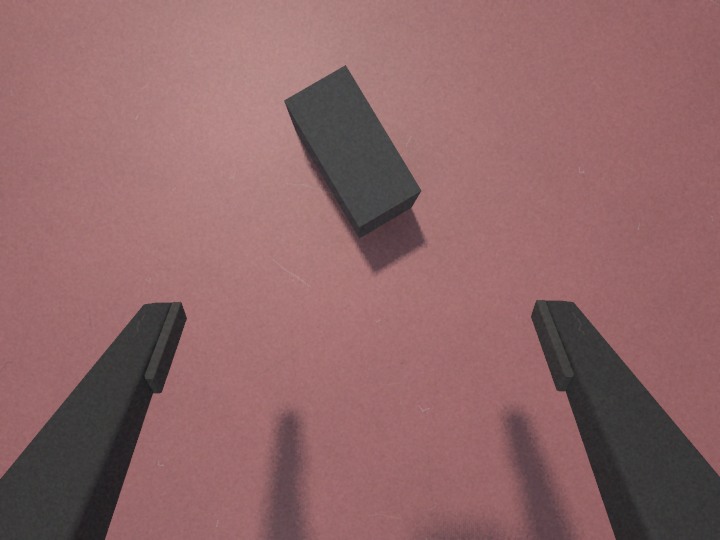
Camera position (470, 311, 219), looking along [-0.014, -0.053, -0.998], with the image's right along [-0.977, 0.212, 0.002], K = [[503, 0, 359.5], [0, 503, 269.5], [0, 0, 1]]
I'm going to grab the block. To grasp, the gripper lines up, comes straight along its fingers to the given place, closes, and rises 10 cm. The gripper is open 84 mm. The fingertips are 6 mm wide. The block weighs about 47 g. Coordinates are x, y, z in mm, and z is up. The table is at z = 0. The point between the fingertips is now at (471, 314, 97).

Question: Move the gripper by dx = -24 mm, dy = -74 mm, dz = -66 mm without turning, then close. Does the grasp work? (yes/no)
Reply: yes

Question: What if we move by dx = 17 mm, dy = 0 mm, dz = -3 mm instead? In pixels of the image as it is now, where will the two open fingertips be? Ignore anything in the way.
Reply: (121, 323) and (461, 321)

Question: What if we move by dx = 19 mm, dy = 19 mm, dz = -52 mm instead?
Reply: (194, 371) and (440, 370)

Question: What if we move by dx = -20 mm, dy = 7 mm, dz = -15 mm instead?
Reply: (283, 316) and (592, 315)
